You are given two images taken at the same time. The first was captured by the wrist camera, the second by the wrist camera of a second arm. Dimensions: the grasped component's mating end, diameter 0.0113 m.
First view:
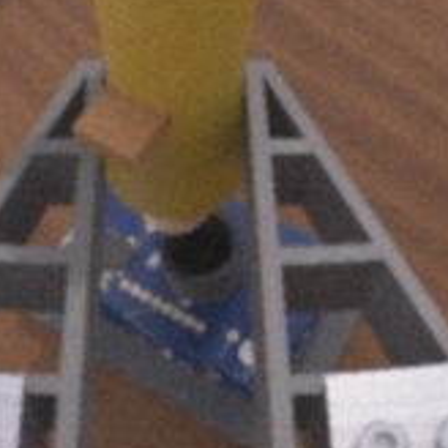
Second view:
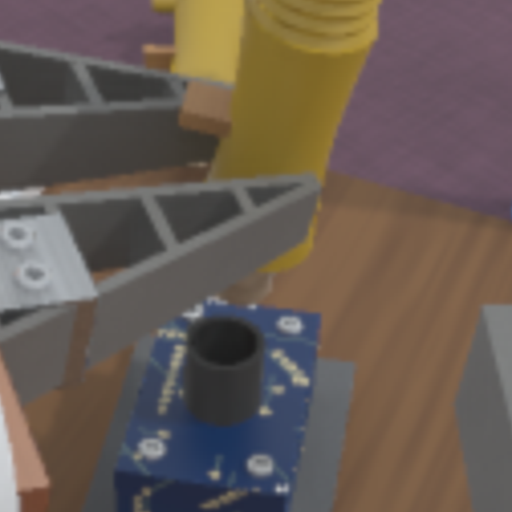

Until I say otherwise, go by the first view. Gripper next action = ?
Tilt the grasped component's upper end 7 deg left and 7 deg to the near side, pivoting on its tip. Shift the grasped component 2.5 mm right and 3.8 mm to the near side. Then push it straight in.
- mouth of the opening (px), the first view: (199, 243)
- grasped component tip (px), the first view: (174, 204)
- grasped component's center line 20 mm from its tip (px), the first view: (174, 133)
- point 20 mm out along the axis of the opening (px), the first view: (189, 197)
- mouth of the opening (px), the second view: (225, 342)
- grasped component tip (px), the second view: (237, 284)
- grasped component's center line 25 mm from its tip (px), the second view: (267, 176)
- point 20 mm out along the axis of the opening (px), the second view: (229, 256)
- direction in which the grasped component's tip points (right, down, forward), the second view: [-0.14, 0.79, 0.60]
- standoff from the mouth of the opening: 10.1 mm
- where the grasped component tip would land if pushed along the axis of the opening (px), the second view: (234, 326)
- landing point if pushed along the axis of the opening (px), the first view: (180, 226)

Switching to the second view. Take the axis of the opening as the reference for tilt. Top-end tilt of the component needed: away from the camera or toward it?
The top end needs tilting 2° away from the camera.

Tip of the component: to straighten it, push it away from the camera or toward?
Toward

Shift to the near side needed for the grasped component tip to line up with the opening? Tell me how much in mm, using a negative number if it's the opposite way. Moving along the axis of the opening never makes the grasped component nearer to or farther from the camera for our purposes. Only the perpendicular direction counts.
+4.2
